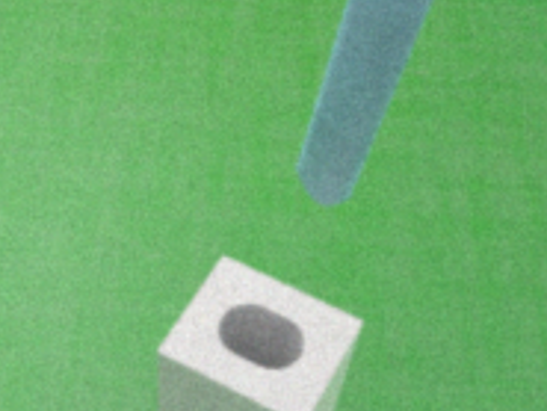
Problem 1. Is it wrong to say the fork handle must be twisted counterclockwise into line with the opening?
No
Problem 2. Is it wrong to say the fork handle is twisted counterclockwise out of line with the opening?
Yes
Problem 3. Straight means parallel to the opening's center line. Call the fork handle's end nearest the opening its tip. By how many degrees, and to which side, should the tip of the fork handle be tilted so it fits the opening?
4° to the right
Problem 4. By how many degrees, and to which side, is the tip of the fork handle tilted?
4° to the left
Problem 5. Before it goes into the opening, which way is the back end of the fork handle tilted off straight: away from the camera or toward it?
The back end is tilted 9° toward the camera.
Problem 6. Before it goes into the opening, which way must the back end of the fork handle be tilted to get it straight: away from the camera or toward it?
The back end must be tilted 9° away from the camera.
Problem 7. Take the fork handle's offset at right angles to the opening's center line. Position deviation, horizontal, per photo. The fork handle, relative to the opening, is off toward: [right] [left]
Right
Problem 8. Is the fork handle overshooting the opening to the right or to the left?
right
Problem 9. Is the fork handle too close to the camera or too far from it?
Too far
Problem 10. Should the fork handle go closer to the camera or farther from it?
Closer
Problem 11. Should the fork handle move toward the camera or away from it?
toward
